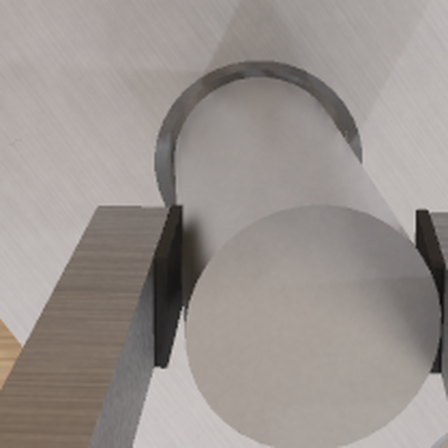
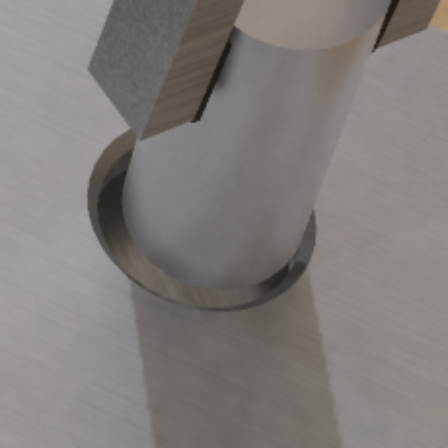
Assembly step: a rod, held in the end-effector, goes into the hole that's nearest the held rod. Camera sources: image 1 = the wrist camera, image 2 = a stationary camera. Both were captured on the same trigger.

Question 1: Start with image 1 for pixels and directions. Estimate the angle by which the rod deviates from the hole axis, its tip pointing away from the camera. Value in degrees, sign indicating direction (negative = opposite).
1
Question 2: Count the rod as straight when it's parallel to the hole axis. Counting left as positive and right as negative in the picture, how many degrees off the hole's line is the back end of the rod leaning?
-5°
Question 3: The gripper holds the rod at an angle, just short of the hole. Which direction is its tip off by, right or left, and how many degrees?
Left, 5 degrees
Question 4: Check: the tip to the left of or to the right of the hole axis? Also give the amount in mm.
left, 0.1 mm
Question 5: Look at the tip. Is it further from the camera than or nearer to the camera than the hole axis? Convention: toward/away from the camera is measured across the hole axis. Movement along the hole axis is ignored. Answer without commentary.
nearer
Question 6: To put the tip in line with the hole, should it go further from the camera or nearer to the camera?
further
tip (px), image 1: (258, 159)
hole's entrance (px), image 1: (258, 162)
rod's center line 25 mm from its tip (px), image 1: (275, 210)
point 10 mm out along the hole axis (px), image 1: (259, 182)
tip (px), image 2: (213, 208)
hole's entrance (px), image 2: (202, 212)
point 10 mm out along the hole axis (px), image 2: (218, 173)
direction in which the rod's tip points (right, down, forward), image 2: [-0.15, 0.41, 0.90]
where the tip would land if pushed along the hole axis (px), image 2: (208, 220)
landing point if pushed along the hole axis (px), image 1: (258, 153)
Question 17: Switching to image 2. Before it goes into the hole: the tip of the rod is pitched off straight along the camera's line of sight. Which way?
Away from the lens
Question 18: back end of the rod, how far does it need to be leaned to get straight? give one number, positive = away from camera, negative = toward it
+5°
